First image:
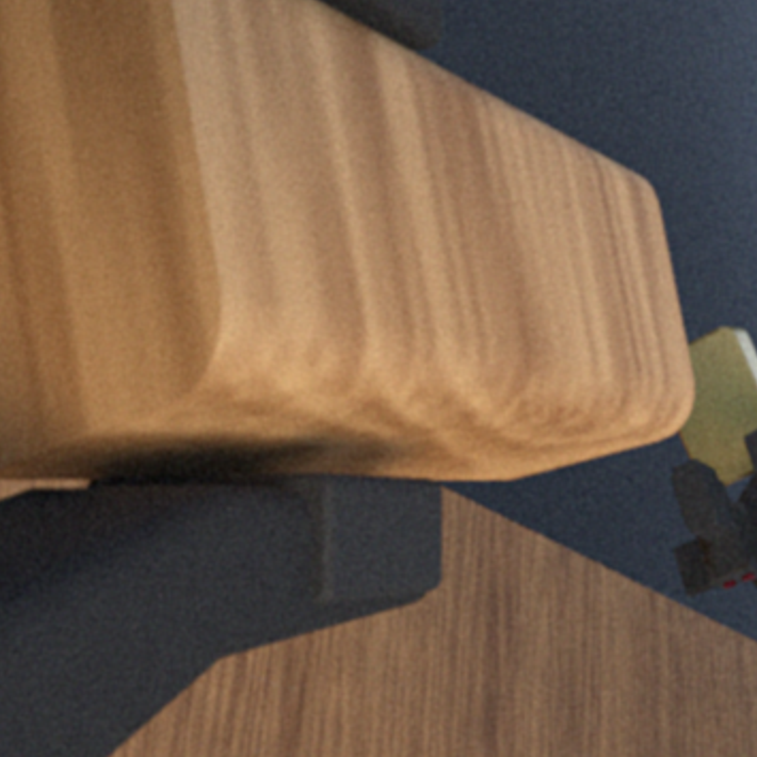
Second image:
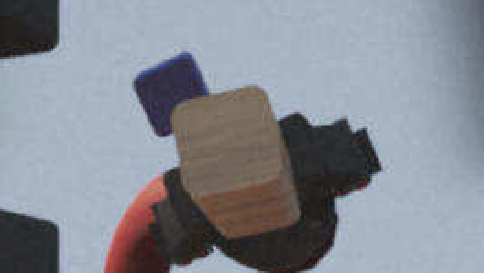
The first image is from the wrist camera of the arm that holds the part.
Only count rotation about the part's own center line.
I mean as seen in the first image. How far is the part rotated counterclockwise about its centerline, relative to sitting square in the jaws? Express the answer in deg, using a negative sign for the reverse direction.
+11.7

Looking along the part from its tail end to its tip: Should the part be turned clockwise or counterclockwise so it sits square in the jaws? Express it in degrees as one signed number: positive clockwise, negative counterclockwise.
+11.7
